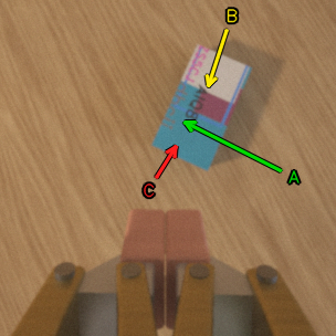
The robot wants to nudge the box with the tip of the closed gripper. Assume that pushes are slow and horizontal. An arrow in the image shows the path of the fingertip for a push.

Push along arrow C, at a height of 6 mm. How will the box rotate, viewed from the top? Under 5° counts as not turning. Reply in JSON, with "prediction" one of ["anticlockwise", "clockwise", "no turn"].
{"prediction": "no turn"}
